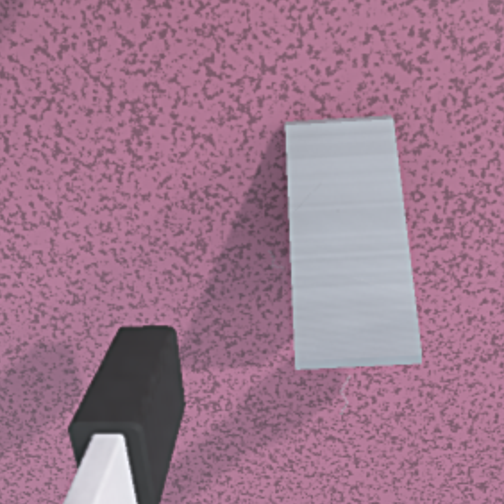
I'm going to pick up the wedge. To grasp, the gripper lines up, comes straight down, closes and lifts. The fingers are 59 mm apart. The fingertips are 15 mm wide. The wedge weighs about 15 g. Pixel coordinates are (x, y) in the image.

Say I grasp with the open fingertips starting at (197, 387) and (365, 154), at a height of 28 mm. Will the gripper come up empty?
Yes
